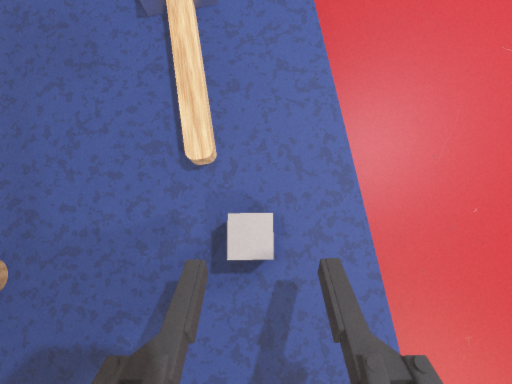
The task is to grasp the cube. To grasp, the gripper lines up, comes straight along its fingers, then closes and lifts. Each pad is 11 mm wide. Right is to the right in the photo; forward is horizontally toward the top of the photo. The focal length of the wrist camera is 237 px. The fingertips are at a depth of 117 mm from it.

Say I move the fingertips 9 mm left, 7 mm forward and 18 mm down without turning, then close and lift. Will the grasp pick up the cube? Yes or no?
Yes
